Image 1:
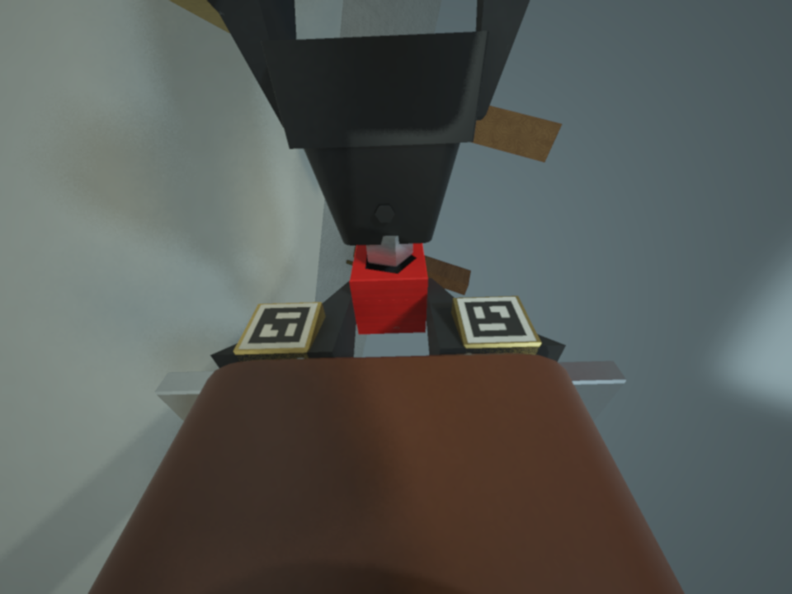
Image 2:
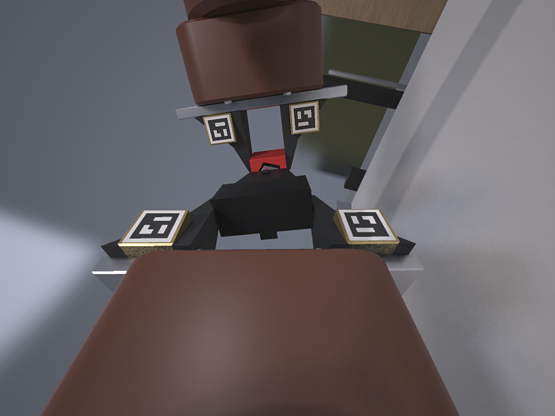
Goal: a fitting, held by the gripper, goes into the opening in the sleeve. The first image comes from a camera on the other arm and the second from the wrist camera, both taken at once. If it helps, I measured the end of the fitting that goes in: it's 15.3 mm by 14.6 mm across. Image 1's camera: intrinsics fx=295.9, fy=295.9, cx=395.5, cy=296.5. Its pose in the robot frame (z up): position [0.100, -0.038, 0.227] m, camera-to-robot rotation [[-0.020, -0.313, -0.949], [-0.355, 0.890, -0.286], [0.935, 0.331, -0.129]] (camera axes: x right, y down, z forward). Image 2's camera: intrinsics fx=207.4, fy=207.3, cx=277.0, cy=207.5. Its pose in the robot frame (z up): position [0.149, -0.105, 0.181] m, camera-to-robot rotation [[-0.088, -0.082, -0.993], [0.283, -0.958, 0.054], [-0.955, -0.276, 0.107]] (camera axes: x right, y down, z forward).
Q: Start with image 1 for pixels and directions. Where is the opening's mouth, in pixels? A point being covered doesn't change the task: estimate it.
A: (388, 258)

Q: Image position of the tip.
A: (388, 254)

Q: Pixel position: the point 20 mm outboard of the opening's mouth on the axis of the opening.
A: (385, 200)

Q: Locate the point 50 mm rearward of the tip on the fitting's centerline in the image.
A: (377, 62)

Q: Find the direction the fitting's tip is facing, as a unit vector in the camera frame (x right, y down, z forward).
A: [0.03, 0.77, 0.64]

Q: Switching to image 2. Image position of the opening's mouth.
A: (269, 174)

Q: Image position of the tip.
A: (269, 175)

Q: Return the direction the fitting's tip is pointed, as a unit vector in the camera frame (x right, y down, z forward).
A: [0.02, -0.46, 0.89]

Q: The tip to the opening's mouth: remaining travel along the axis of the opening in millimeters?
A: 1.4 mm

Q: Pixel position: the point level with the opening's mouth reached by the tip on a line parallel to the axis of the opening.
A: (269, 175)

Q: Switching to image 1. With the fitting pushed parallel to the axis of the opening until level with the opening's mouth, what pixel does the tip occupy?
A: (389, 258)

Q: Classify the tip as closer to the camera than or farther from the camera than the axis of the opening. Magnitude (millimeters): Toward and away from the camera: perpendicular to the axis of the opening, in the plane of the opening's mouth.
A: Farther, 0.3 mm

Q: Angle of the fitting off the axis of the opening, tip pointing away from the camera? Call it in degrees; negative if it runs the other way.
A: 0.0
